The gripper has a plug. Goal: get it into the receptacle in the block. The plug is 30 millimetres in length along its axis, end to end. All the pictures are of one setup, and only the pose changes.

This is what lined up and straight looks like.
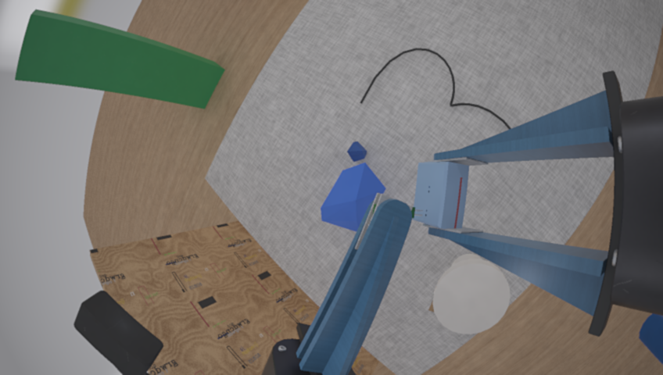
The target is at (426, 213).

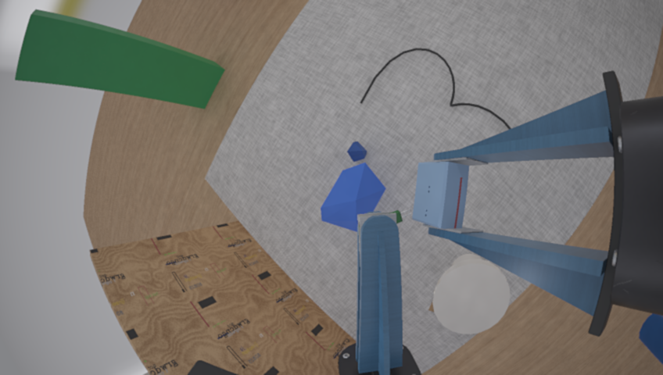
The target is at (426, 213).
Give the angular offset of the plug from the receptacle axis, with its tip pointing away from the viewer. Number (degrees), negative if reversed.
-17
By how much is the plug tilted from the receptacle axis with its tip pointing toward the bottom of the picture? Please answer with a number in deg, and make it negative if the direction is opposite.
-25
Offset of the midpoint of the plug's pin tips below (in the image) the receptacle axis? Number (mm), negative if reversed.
-0.5

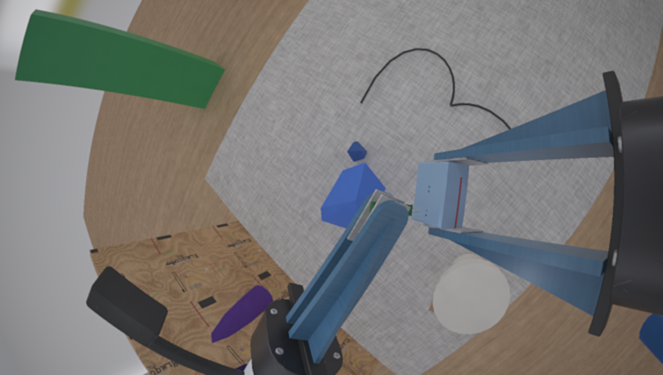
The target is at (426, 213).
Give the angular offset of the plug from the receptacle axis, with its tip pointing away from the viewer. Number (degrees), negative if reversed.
-2
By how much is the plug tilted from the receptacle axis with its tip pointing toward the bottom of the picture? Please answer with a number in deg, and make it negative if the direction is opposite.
0
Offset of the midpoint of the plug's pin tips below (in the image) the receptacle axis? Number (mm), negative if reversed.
-1.1

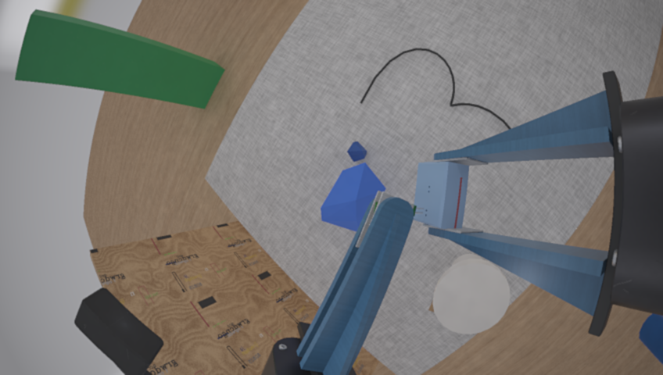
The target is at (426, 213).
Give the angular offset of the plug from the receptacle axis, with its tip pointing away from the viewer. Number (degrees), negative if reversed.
1
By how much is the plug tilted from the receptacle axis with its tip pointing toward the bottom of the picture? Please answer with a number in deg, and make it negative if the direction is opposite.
0
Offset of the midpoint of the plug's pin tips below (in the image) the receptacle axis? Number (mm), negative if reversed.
-1.2

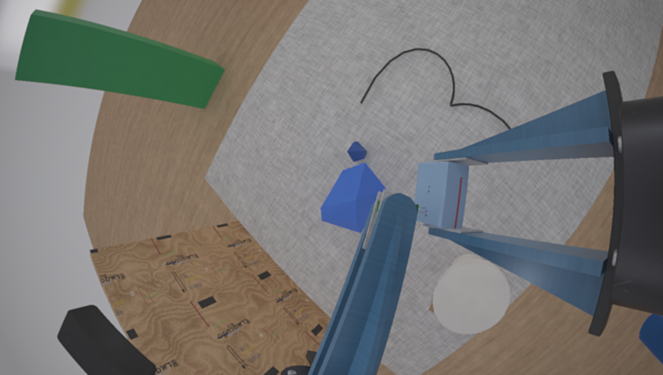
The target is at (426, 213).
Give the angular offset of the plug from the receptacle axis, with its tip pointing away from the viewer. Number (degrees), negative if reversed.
0
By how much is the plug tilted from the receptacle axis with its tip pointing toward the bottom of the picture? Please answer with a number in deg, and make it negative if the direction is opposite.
0
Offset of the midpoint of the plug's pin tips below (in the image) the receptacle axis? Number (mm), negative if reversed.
-1.7

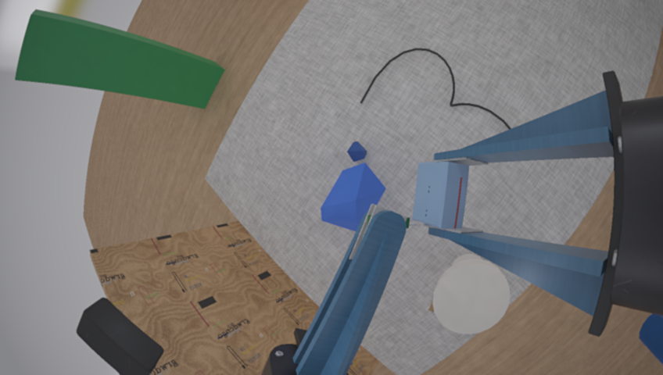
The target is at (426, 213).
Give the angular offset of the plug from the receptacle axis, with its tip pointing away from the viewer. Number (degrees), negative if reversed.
-2
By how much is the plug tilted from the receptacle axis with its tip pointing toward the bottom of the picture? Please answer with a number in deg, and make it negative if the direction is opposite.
0
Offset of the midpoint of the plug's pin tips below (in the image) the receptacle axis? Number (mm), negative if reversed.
5.8

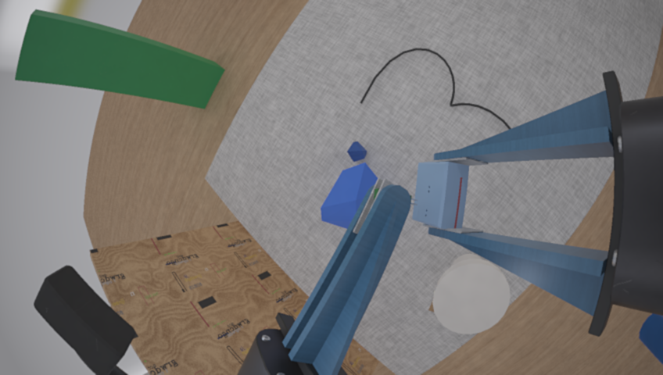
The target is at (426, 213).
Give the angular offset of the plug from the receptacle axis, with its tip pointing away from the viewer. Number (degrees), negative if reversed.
10
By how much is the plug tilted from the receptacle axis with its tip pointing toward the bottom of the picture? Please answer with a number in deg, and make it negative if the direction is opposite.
5
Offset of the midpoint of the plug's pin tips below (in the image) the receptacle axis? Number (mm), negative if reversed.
-5.7

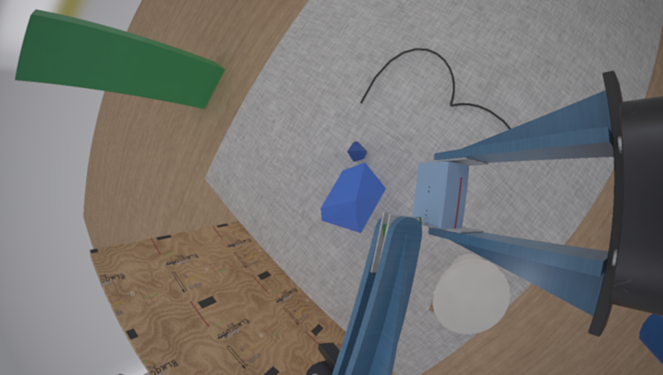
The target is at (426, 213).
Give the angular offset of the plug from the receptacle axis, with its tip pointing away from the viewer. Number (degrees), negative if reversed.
7
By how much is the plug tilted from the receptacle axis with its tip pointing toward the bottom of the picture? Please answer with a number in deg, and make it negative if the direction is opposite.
-12
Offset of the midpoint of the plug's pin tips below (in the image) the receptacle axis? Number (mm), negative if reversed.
3.9
